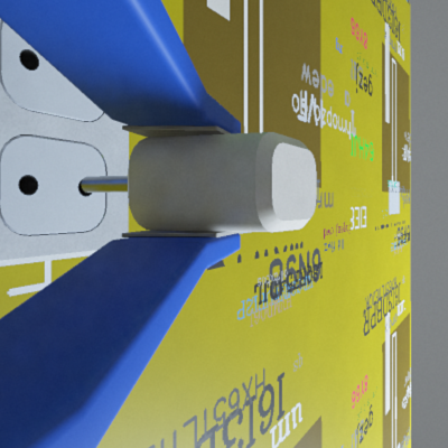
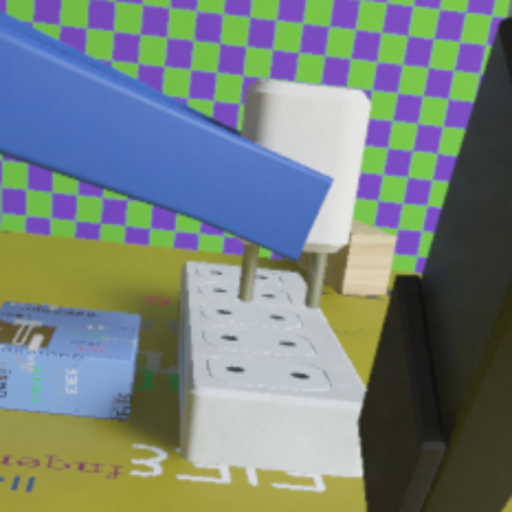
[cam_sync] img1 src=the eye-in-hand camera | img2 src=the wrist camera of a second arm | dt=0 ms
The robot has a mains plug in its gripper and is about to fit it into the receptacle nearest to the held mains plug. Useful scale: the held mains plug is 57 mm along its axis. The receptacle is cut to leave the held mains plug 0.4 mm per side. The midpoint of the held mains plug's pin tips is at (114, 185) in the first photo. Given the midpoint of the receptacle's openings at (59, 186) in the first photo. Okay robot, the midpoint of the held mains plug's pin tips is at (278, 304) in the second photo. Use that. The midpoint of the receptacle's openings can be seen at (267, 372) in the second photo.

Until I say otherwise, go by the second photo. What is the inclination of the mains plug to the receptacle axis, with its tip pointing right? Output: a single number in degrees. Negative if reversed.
0

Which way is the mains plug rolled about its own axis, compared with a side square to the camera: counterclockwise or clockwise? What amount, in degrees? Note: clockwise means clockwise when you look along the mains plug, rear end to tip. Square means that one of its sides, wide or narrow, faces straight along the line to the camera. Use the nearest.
Counterclockwise, 7°

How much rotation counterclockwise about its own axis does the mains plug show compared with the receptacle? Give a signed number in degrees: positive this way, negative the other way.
0

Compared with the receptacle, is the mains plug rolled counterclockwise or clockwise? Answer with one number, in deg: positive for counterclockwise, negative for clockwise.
0
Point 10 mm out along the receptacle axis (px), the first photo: (85, 186)
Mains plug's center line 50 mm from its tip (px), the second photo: (304, 115)
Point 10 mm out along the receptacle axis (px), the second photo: (272, 339)
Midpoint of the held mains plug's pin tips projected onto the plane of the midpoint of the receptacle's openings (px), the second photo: (268, 372)
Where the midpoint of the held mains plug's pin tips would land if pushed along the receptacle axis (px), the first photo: (59, 186)

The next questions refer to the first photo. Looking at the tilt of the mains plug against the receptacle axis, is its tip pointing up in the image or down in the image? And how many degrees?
0°

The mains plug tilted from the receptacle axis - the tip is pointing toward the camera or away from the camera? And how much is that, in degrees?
0°
